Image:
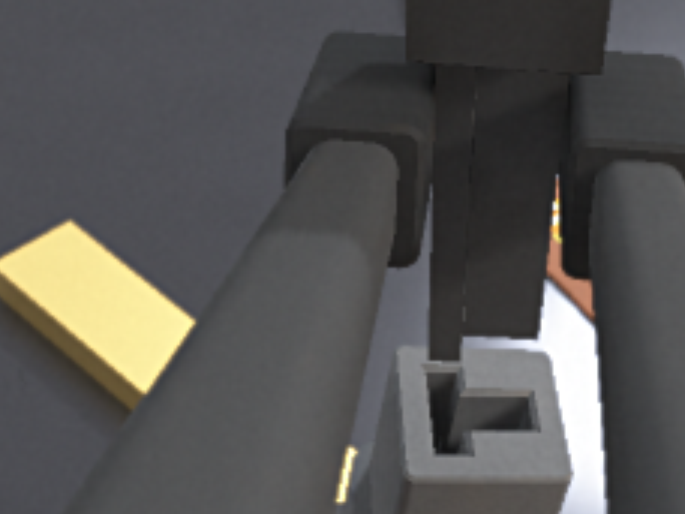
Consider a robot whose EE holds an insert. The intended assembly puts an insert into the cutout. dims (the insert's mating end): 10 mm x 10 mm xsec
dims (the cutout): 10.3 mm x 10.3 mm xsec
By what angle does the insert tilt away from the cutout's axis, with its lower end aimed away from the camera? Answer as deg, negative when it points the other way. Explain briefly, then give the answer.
If it were straight, the insert would be seen about 44° from end-on
It's seen about 37° from end-on
Its back end leans 44 - 37 = 7° toward the camera, so its lower end points away from the camera
Final answer: 7
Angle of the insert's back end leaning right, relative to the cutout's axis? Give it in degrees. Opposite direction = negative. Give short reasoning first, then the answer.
Lower end at (486, 319)
30 mm back along its center line: (502, 85)
If it were straight, that would be at (553, 66)
The difference has a component of 42.7 px left
At about 12.55 px/mm, that's 42.7 / 12.55 = 3.4 mm
Its back end leans asin(3.4 / 30) = 7° that way, so its lower end points right
Final answer: -7
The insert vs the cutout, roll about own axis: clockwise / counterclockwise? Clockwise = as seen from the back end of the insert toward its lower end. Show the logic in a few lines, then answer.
Across its lower end, its midline runs from (432, 316) to (539, 323)
Matched to the cutout, that would run from (432, 323) to (539, 316)
So it's rolled about 9° clockwise
Final answer: clockwise
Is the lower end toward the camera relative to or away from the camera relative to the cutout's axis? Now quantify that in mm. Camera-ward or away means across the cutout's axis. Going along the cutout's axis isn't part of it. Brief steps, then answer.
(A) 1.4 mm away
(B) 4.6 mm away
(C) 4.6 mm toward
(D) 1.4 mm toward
Lower end at (486, 319), cutout at (481, 409)
Gap along the axis ≈ 13.9 mm
Pushed straight in, it lands at (460, 415)
Its miss has a component of 10.8 px toward the camera
Scale that way ≈ 7.89 px/mm
Offset = 10.8 / 7.89 = 1.4 mm
Final answer: D
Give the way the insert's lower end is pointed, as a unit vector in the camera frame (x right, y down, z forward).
[-0.09, 0.72, 0.69]
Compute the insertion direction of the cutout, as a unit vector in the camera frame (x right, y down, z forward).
[-0.22, 0.77, 0.60]
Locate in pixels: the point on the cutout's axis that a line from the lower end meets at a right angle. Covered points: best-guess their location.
(508, 314)
